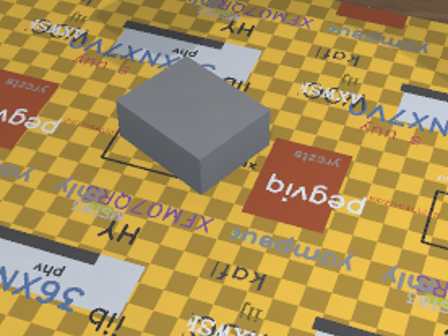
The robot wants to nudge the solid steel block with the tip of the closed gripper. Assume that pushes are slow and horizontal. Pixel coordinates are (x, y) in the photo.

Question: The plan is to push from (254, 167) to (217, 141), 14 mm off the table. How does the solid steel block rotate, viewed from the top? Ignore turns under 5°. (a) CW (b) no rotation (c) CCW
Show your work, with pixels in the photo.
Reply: In the photo, it goes mostly left.
The center of mass is at (193, 122).
The push's line passes through the center of mass.
Pushing left, through the center of mass, slides it with almost no turn.
Answer: b
